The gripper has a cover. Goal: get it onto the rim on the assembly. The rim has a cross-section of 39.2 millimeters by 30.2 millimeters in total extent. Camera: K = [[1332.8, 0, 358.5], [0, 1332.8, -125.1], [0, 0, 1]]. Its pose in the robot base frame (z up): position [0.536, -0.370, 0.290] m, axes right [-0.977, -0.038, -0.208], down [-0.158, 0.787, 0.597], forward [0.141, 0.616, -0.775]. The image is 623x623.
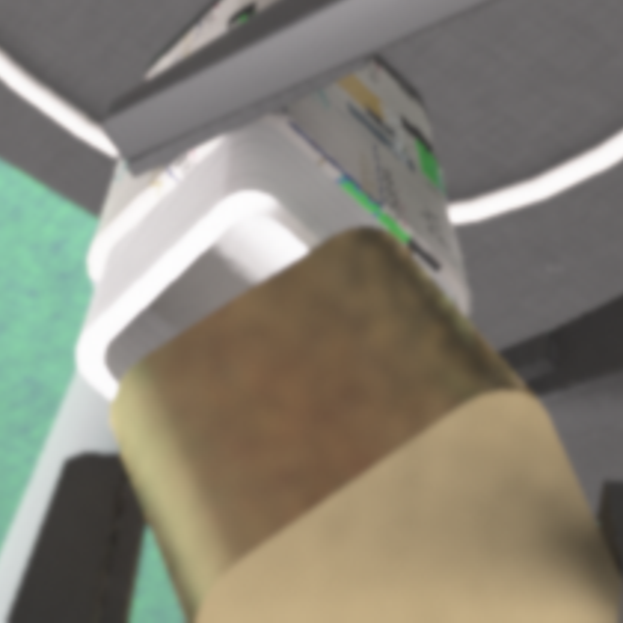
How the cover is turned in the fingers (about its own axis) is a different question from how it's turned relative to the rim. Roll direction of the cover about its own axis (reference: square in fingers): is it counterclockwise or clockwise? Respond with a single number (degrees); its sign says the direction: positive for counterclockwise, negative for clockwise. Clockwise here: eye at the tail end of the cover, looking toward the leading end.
28

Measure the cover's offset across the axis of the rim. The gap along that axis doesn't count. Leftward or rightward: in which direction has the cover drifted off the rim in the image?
Rightward

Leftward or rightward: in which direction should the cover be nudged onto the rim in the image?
Leftward

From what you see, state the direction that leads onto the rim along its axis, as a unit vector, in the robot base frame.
[0.22, 0.44, -0.87]
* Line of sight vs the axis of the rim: 33 degrees
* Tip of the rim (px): (280, 377)
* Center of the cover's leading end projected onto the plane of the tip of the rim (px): (317, 388)
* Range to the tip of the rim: 16.2 cm

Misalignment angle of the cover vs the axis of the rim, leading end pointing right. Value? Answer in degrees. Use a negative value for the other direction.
-21
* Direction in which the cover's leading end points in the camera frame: [-0.40, -0.26, 0.88]

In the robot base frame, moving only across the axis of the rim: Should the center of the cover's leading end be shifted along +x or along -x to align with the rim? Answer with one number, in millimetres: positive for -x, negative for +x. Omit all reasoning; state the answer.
-4.3

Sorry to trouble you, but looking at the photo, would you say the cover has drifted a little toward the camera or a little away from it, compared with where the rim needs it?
away

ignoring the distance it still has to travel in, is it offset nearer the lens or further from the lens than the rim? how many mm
further from the lens, 1.5 mm

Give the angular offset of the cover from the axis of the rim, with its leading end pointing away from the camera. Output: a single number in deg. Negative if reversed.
-4

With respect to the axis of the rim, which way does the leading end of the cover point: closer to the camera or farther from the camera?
Closer
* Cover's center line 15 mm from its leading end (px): (376, 533)

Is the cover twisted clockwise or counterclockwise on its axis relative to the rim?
Clockwise

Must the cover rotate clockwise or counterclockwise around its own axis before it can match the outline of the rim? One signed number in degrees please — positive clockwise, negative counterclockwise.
-21

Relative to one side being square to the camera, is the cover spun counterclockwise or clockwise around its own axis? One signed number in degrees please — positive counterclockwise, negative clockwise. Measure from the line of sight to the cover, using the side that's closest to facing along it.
-1

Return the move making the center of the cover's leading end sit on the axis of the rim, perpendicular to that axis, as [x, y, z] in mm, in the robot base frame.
[4.3, -1.3, 0.4]
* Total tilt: 21 degrees
